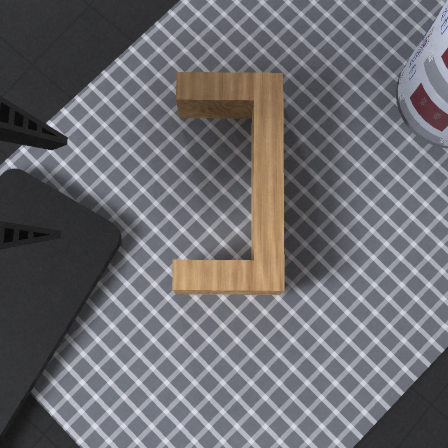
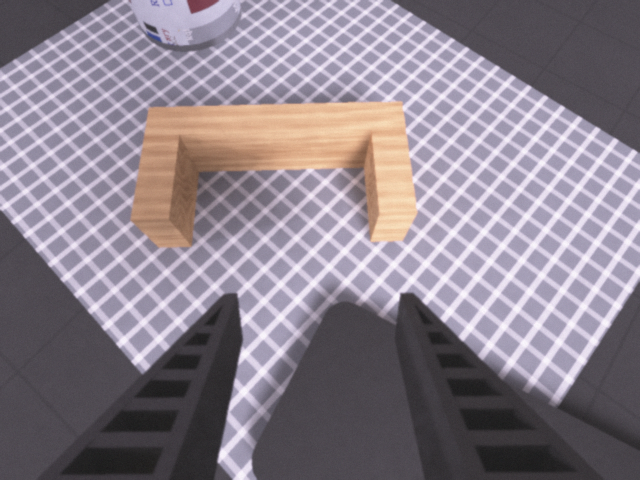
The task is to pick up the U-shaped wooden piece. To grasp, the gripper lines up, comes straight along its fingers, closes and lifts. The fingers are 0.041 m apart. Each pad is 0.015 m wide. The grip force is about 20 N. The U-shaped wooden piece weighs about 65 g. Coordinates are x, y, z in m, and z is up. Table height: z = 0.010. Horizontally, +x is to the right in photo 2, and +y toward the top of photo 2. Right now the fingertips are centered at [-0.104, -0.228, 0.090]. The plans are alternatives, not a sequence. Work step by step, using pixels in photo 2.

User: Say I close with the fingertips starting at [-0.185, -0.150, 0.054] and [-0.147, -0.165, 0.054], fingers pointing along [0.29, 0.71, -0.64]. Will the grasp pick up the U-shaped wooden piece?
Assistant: Open fingertips: [127, 148] and [214, 179]
Their height above the table: 0.044 m
Way in: clear.
Between the pads: nothing. They close 0.007 m to the side of it.
Answer: No

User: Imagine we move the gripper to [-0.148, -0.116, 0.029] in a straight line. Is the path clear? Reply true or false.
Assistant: Path of the gripper's tip: [318, 316] to [233, 122]
Height above the table: 0.080 m to 0.019 m
After 0.111 m, a finger hits the U-shaped wooden piece at [174, 170].
Answer: false

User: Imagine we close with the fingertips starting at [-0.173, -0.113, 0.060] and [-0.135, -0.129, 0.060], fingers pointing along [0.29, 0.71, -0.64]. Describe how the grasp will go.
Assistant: Open fingertips: [162, 71] and [246, 98]
Their height above the table: 0.050 m
Way in: clear.
Between the pads: nothing. They close 0.015 m to the side of it.
Answer: The fingers miss it, and close on air.

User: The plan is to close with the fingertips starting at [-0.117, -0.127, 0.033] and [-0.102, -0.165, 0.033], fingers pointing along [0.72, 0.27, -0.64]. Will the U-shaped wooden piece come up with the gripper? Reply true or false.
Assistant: Open fingertips: [293, 134] and [323, 203]
Their height above the table: 0.023 m
Way in: a finger hits the U-shaped wooden piece at [244, 132].
Answer: false

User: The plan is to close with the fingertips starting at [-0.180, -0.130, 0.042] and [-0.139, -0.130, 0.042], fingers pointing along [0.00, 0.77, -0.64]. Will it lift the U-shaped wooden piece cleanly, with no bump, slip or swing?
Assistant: Open fingertips: [157, 129] and [245, 128]
Their height above the table: 0.032 m
Way in: a finger hits the U-shaped wooden piece at [153, 149].
Answer: No

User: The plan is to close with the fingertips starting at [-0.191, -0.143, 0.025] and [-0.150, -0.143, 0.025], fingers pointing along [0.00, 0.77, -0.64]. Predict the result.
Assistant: Open fingertips: [144, 171] and [227, 171]
Their height above the table: 0.015 m
Way in: clear.
The fingers overlap it by 0.036 m from their tips.
Width at the pads: 0.017 m
Once gripped, the pads press on it head-on.
Weight: about 65 g
Center of mass: [278, 159]
The pads can hold that.
Answer: It's held firmly, and lifts cleanly.
